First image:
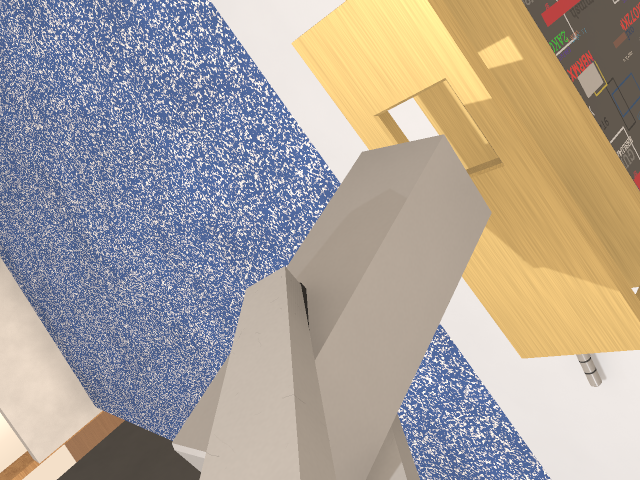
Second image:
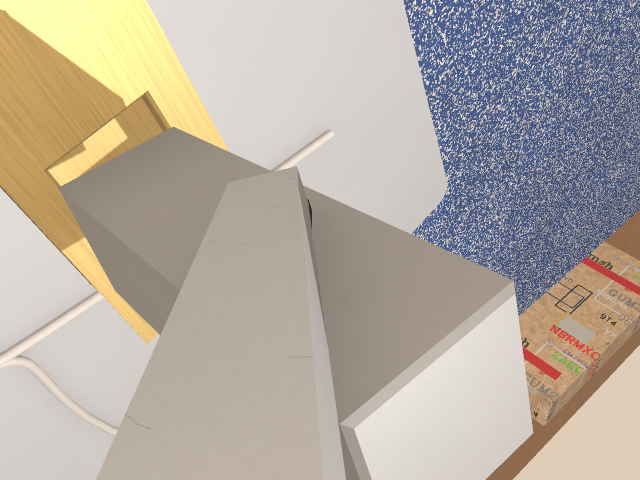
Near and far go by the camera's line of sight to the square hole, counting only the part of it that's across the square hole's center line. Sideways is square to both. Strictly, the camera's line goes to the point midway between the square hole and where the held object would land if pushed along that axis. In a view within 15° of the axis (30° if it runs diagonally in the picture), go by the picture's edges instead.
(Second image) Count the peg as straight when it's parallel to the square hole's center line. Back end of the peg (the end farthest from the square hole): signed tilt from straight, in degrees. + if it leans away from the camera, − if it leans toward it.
-8.0°
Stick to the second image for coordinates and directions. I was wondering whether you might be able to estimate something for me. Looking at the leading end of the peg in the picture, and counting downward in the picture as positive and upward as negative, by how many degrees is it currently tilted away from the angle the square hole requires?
+2.1°
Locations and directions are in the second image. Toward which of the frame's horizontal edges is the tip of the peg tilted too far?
Toward the bottom edge
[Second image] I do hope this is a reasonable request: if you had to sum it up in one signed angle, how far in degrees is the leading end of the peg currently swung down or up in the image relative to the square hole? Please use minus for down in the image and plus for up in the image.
-2.1°
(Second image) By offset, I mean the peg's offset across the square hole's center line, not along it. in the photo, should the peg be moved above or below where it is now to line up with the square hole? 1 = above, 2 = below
1
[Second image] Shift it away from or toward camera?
Away
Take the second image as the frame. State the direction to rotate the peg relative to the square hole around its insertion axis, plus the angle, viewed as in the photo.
counterclockwise, 10.9°
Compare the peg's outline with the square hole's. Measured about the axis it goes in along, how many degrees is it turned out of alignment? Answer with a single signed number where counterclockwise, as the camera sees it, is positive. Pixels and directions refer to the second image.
-10.9 degrees
